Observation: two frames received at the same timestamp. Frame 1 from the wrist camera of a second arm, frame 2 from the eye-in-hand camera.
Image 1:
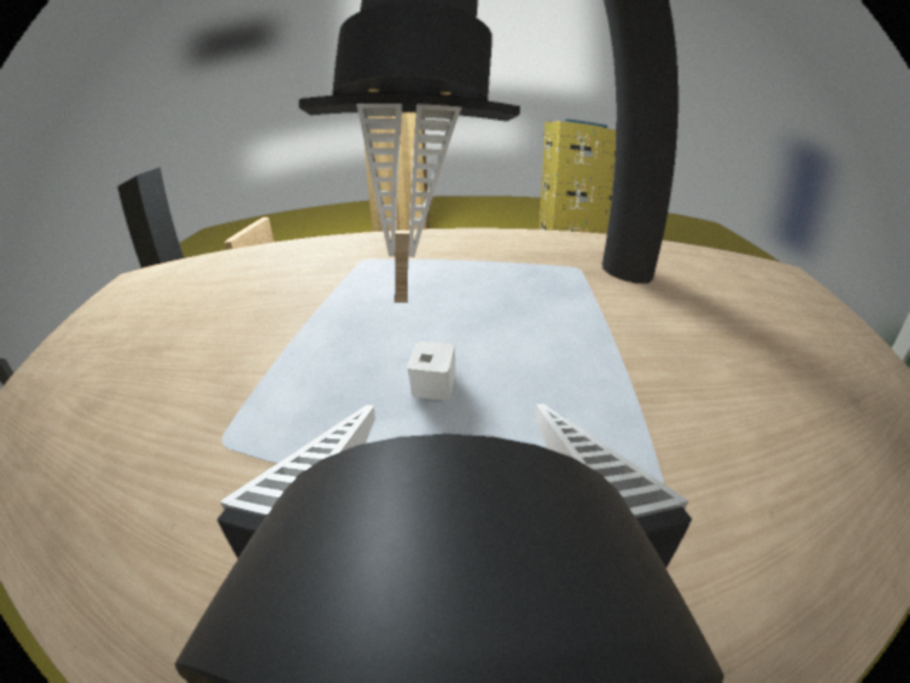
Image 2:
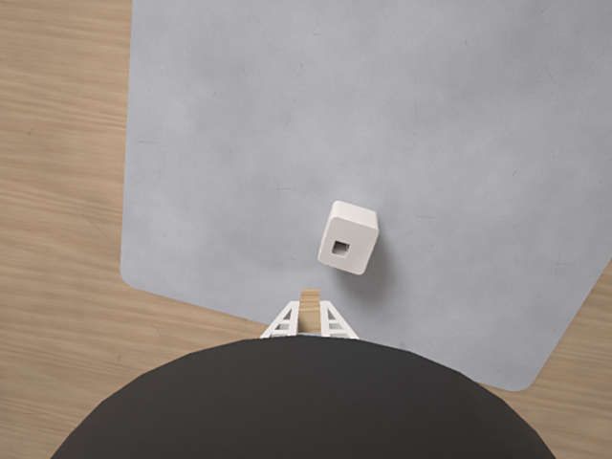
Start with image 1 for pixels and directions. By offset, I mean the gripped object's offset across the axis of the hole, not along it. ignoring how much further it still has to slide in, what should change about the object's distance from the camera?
make it farther

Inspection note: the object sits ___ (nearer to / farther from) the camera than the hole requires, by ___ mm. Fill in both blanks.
Nearer to, 2.4 mm

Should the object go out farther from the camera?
Yes

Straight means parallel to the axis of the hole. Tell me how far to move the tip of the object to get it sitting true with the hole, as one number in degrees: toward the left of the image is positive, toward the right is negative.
-7°

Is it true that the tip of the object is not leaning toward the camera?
No

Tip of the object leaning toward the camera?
Yes

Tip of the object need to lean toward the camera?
No

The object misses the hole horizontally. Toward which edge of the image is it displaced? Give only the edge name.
left

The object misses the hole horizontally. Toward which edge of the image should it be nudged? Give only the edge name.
right
